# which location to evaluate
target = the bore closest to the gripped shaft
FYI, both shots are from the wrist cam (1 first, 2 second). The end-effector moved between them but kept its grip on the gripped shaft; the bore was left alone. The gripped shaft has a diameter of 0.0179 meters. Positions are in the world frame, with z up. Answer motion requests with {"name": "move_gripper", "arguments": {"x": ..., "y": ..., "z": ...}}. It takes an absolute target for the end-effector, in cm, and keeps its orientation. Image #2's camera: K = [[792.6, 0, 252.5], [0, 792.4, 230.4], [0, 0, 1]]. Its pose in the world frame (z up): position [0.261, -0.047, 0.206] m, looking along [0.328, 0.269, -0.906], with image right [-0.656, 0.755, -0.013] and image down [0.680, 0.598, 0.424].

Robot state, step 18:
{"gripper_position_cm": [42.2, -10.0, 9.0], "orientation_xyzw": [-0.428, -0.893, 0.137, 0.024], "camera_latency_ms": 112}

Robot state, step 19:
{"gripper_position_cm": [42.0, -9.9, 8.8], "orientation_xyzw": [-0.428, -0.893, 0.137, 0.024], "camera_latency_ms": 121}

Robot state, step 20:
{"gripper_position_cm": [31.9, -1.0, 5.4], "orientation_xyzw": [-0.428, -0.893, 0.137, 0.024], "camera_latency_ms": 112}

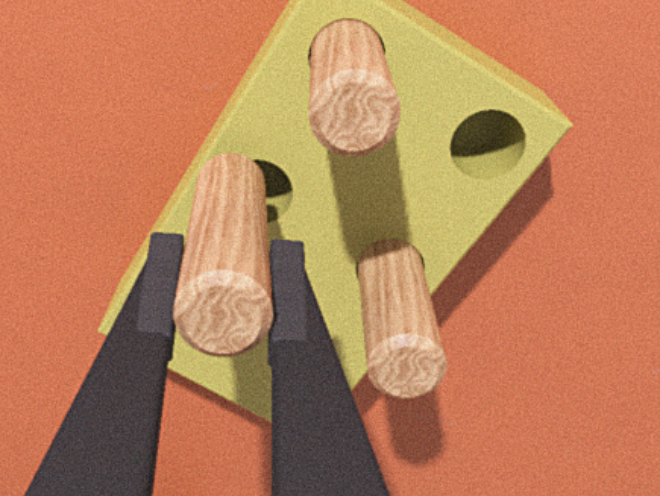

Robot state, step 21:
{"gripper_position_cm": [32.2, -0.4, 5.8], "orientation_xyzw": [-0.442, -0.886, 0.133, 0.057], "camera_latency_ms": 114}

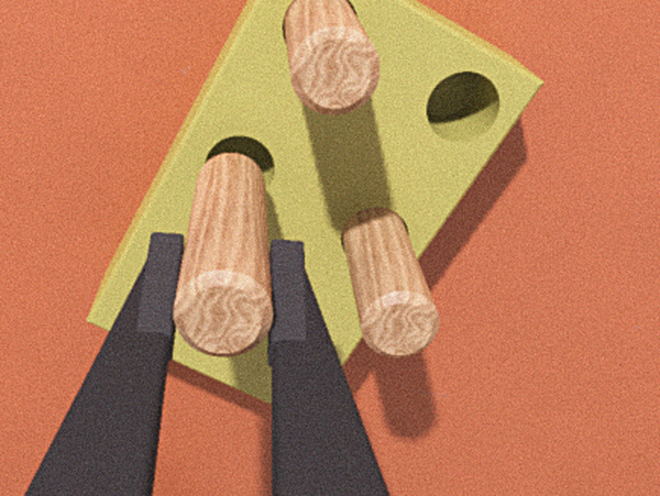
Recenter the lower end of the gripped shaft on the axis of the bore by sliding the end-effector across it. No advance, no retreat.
{"name": "move_gripper", "arguments": {"x": 32.0, "y": -0.3, "z": 5.8}}
